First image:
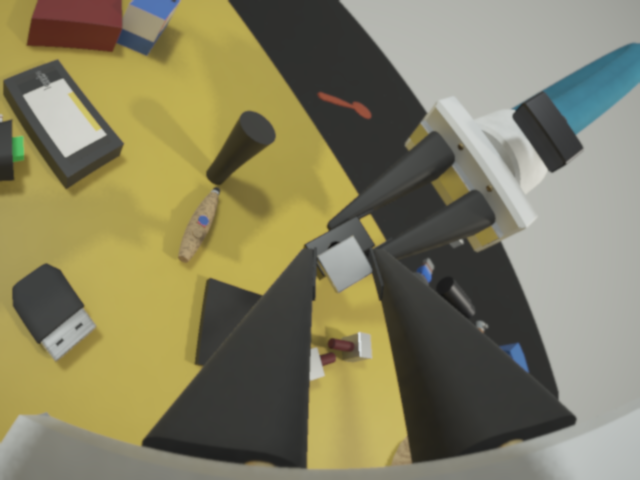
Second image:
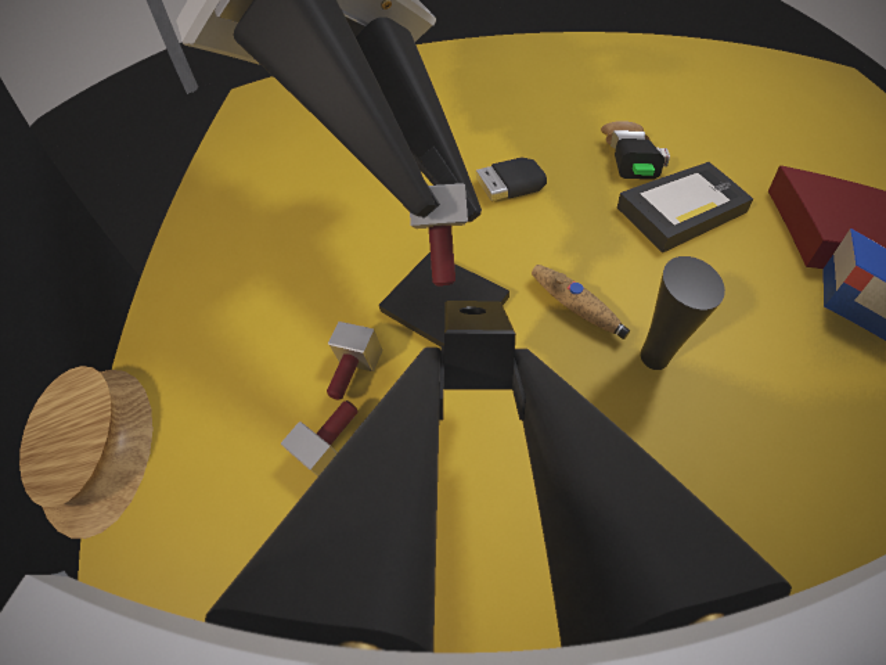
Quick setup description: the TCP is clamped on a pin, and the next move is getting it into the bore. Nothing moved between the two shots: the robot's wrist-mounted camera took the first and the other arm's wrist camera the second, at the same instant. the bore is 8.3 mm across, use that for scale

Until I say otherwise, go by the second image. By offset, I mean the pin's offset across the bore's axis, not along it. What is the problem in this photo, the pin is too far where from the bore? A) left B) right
A
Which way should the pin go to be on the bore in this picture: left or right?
right
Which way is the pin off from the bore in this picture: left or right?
left
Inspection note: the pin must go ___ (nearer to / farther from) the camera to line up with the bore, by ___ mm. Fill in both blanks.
Nearer to, 5.6 mm
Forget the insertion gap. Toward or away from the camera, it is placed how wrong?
Too far away from the camera
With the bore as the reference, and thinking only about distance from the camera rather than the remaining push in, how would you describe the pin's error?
Further from the camera than the target
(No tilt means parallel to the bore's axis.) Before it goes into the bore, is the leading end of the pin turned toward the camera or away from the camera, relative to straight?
toward
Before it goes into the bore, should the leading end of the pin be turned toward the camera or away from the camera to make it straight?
away
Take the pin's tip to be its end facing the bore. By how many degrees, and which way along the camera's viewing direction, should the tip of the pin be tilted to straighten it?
7.0° away from the camera
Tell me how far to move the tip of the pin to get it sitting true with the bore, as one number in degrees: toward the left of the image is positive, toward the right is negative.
5.2°
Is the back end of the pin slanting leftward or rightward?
It slants leftward.
